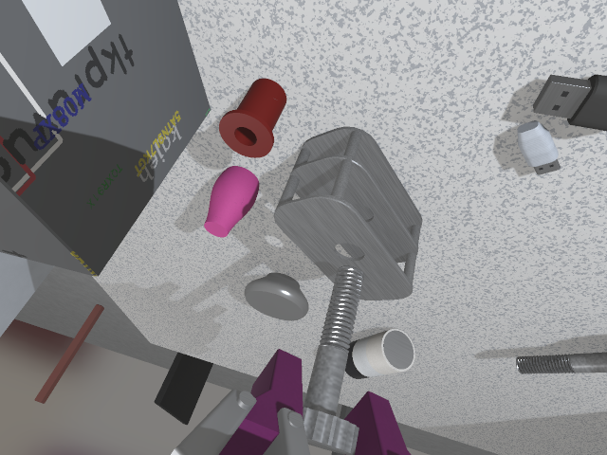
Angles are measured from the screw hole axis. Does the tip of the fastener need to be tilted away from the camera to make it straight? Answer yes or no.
yes

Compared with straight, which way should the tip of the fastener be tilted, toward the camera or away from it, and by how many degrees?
Away from the camera, 3°

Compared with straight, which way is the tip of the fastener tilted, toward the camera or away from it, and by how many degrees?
Toward the camera, 3°

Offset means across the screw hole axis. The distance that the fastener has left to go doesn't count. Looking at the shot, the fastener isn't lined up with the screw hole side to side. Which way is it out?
Right

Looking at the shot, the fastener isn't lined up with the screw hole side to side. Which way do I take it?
Left

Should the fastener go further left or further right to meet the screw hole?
left
